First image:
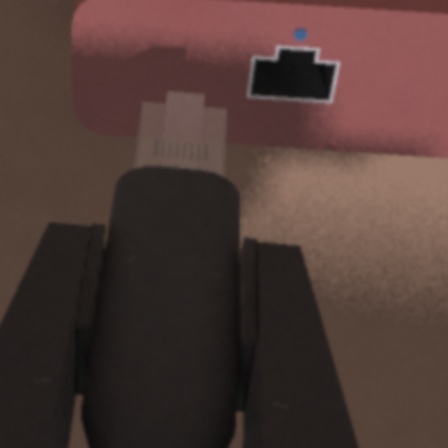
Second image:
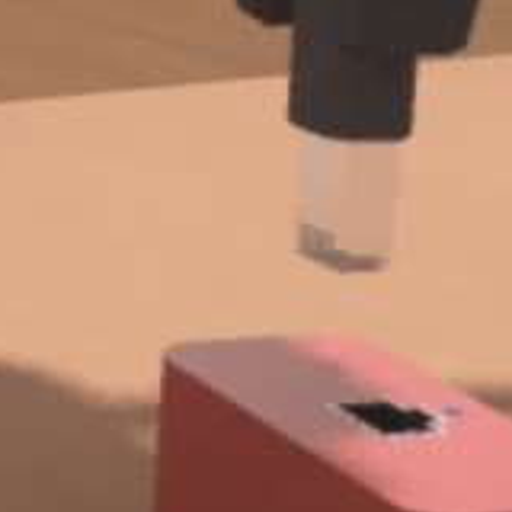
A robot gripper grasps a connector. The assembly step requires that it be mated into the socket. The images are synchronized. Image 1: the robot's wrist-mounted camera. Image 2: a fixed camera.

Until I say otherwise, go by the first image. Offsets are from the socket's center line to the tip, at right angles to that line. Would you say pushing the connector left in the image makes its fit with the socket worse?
Yes
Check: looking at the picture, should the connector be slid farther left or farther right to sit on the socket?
Farther right
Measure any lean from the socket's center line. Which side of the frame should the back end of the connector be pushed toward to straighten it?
Right
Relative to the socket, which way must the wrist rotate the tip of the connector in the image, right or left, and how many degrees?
Left, 2 degrees
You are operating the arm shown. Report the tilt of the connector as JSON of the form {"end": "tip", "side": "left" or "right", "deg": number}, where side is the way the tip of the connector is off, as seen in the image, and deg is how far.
{"end": "tip", "side": "right", "deg": 2}
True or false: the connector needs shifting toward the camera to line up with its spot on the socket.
False
